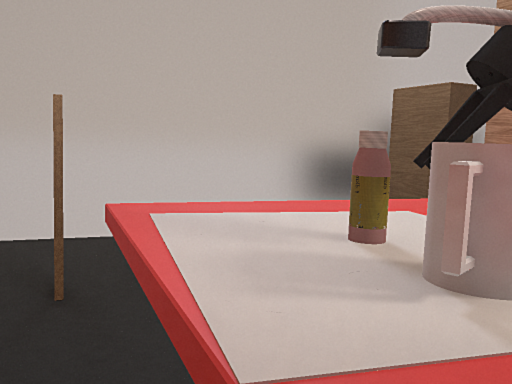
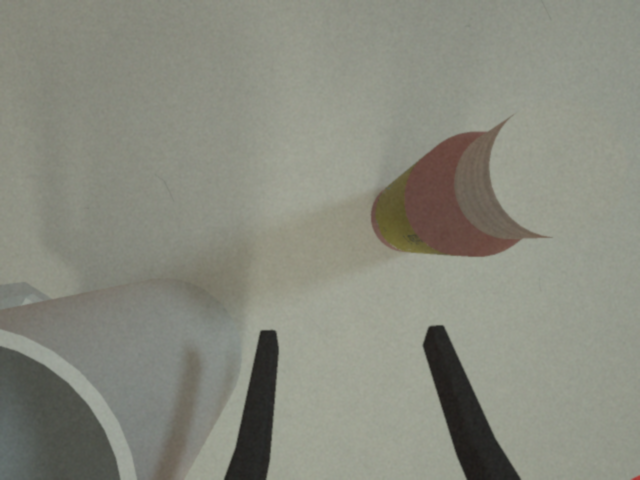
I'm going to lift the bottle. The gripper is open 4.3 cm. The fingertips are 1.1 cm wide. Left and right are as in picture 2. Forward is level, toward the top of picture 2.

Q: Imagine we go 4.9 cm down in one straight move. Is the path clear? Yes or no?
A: Yes
